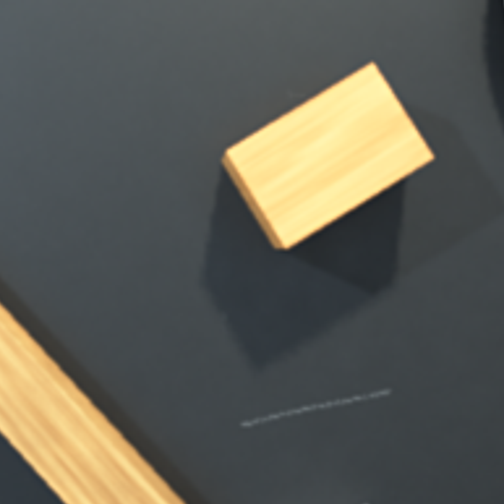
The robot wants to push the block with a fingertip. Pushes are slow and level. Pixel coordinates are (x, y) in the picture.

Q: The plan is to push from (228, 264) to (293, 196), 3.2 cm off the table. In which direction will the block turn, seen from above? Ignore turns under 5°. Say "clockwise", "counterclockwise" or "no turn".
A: no turn
